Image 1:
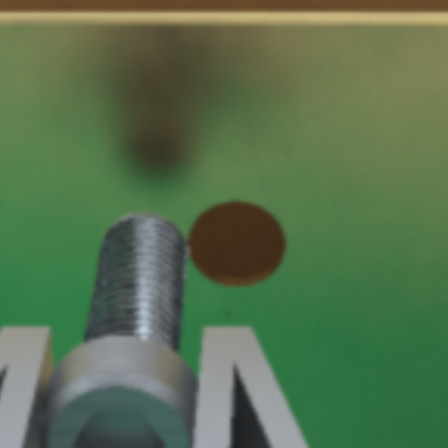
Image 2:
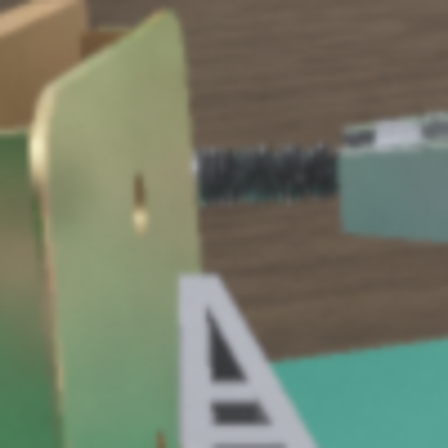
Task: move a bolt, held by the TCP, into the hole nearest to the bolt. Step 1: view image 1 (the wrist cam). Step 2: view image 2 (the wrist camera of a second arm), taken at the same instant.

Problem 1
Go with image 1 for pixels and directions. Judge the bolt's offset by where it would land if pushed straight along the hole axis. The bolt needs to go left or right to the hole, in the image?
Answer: Right

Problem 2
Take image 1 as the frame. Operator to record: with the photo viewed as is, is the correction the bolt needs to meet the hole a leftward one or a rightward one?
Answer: Rightward

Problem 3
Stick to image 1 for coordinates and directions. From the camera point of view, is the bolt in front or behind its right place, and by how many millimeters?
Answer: In front, 4.2 mm

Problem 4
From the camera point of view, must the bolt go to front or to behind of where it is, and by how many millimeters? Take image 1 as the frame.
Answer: To behind, 4.2 mm
